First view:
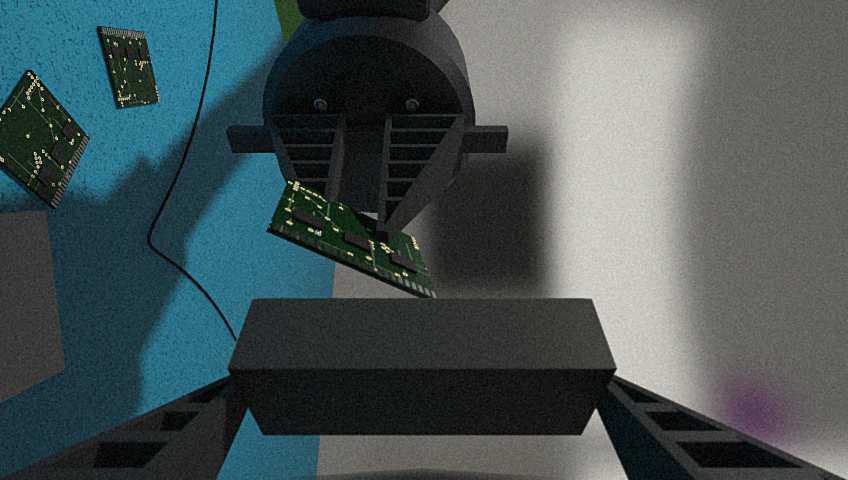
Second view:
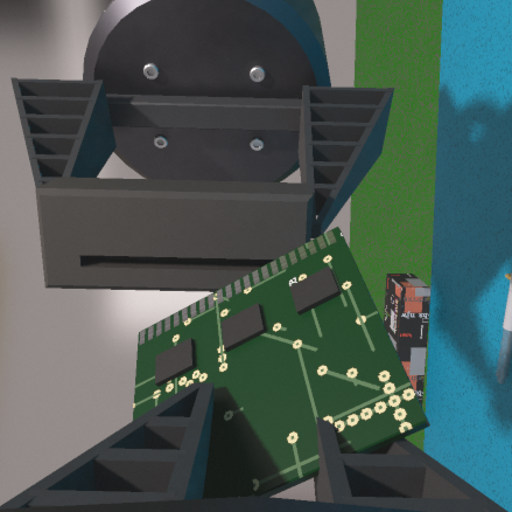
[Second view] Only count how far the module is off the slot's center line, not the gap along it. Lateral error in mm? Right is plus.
13 mm
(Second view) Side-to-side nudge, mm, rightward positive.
-13 mm
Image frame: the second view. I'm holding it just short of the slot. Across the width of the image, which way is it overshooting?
To the right.
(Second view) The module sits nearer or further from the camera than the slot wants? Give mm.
Nearer, 7 mm.
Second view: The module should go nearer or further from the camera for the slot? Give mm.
Further, 7 mm.
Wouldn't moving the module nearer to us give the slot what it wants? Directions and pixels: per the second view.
No
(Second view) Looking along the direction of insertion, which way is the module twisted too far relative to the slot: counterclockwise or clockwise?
counterclockwise
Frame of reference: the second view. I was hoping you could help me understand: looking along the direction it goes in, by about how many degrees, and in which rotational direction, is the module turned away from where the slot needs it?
32° counterclockwise
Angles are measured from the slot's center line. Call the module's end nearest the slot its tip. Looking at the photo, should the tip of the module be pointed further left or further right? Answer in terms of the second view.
It should be pointed further right.
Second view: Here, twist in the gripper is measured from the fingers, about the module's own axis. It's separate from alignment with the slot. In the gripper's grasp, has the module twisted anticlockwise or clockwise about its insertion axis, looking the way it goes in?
Anticlockwise
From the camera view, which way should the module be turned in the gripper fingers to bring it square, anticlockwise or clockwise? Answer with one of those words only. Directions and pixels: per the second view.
clockwise
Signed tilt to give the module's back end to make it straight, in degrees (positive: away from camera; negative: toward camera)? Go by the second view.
-16°
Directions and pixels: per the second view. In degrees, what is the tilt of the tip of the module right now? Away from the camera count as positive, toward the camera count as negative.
-16°
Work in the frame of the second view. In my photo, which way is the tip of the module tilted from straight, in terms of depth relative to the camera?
Toward the camera
